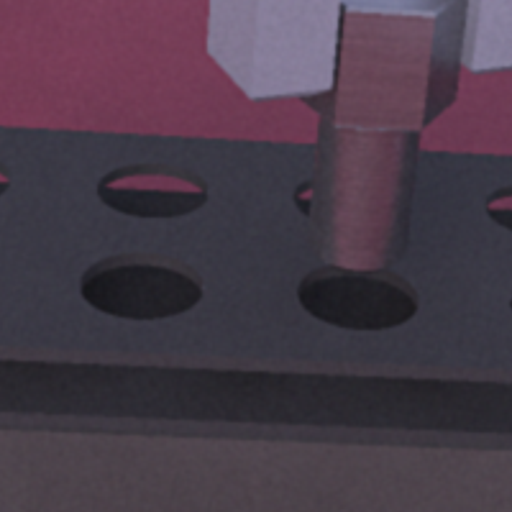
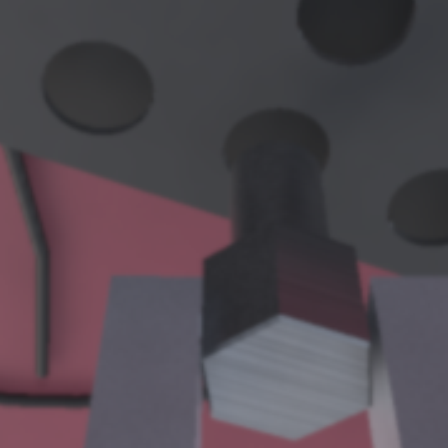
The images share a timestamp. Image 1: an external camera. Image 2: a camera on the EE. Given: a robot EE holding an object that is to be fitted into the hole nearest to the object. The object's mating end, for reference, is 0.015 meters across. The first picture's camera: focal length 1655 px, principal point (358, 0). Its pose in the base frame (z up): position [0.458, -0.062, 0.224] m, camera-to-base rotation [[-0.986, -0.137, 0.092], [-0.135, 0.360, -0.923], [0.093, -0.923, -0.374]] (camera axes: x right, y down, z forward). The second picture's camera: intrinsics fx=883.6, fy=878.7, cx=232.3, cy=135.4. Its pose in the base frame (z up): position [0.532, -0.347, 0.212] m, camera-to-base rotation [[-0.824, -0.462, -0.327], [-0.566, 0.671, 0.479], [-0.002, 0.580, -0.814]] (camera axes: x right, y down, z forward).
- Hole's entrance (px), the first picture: (358, 295)
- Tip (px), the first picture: (356, 255)
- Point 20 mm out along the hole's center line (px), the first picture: (371, 178)
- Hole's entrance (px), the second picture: (276, 152)
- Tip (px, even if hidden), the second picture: (275, 170)
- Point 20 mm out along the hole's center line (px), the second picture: (281, 229)
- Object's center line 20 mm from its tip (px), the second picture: (280, 252)
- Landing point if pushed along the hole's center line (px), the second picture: (274, 147)
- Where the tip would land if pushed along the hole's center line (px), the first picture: (352, 292)
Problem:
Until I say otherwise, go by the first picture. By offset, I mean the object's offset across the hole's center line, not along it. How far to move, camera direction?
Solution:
0.8 mm toward the camera.
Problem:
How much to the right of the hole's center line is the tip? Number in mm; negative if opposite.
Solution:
-1.0
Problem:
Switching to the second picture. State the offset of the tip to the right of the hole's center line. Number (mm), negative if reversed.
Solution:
-0.4
